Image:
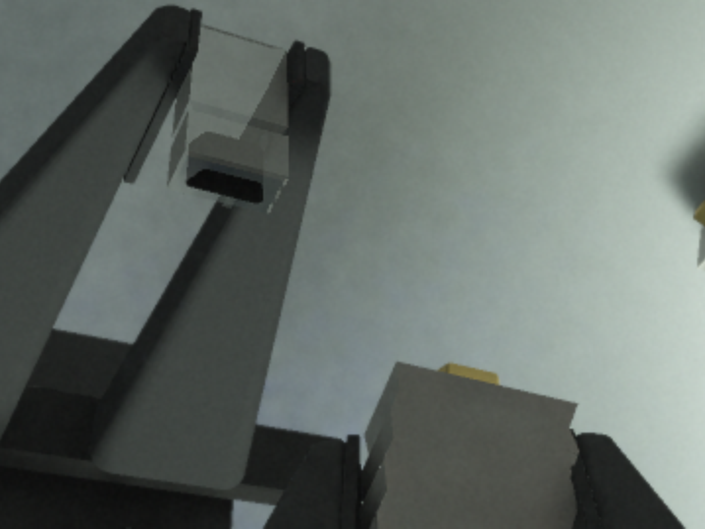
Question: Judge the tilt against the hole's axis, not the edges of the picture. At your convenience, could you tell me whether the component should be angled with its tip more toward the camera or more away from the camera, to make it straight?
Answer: Away
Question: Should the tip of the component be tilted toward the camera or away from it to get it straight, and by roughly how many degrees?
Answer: Away from the camera, 2°
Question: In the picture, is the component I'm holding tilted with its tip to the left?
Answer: No
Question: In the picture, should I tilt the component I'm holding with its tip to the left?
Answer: Yes
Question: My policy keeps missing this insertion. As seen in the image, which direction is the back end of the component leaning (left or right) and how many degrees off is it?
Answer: Left, 12 degrees
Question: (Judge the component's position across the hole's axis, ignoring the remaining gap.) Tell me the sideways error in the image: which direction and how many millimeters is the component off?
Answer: Right, 25.0 mm
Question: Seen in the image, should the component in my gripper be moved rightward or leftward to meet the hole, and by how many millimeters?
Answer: Leftward, 25.0 mm
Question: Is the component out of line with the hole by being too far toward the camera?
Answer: No
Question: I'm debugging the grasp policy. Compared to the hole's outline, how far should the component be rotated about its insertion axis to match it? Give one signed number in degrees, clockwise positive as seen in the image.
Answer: 12°
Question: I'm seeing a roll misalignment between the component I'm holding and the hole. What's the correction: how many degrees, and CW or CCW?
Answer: 12° CW
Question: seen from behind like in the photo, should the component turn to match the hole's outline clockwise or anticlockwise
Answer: clockwise
